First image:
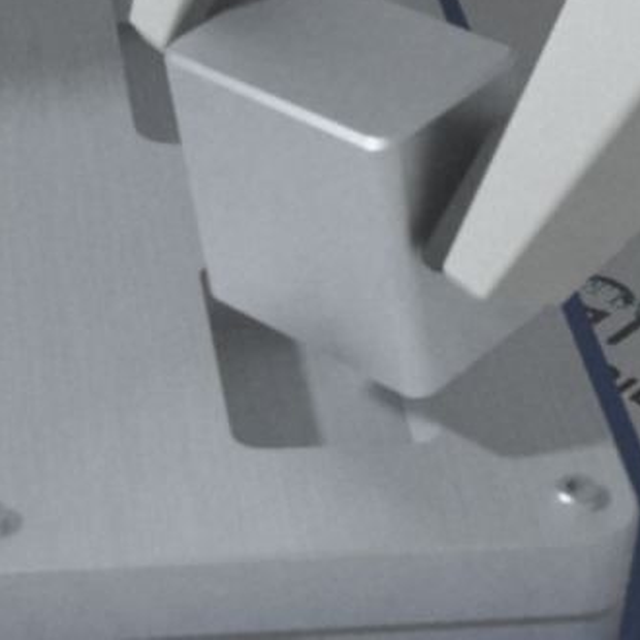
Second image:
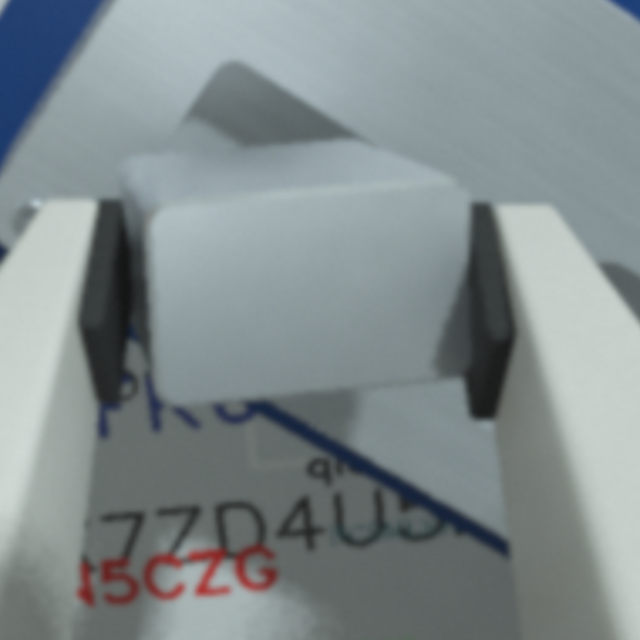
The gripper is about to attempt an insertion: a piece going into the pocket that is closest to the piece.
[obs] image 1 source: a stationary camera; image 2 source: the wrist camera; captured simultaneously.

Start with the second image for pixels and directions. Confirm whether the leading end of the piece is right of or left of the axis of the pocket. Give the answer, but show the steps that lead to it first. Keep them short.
Leading end at (247, 226), pocket at (285, 183)
Gap along the axis ≈ 7.3 mm
Pushed straight in, it lands at (241, 201)
Its miss has a component of 47.1 px left
Scale that way ≈ 8.82 px/mm
Offset = 47.1 / 8.82 = 5.3 mm
=> Left

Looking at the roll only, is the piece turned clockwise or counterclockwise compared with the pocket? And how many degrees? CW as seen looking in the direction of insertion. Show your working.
Across its leading end, its midline runs from (126, 237) to (365, 216)
Matched to the pocket, that would run from (145, 164) to (346, 286)
So it's rolled about 36° counterclockwise
=> Counterclockwise, 36°

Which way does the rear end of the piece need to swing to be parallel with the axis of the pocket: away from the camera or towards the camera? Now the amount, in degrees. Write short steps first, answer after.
Leading end at (247, 226)
20 mm back along its center line: (295, 274)
If it were straight, that would be at (266, 316)
The difference has a component of 30.4 px towards the camera
At about 10.34 px/mm, that's 30.4 / 10.34 = 2.9 mm
Its rear end leans asin(2.9 / 20) = 8° that way, so its leading end points away from the camera
=> Away, 8°

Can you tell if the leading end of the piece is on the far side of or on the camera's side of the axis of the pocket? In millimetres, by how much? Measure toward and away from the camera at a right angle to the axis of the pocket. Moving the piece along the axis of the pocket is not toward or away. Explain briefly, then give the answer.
The second image: leading end at (247, 226), pocket at (285, 183)
The first image: leading end at (377, 299), pocket at (315, 348)
Let g be the gap along the axis, d the offset away from the second image's camera, and s the offset to the right in the second image
s ≈ -5.3 mm
In the second image it looks 3.1 mm out along the axis: 0.37 g + 0.93 d + 0.06 s = 3.1
In the first image it looks 4.8 mm out along the axis: 0.81 g + 0.51 d + 0.28 s = 4.8
Solving: g = 7.3 mm, d = 0.8 mm
=> Far side, 0.8 mm

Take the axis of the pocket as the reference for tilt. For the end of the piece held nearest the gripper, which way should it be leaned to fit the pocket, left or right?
left
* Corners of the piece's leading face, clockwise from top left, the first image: (212, 294), (338, 206), (548, 303), (421, 403)
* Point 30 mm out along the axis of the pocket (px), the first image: (344, 59)
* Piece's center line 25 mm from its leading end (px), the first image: (338, 60)
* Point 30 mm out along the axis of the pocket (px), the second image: (329, 308)
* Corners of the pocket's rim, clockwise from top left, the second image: (227, 52), (434, 183), (339, 305), (137, 183)
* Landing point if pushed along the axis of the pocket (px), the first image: (370, 366)
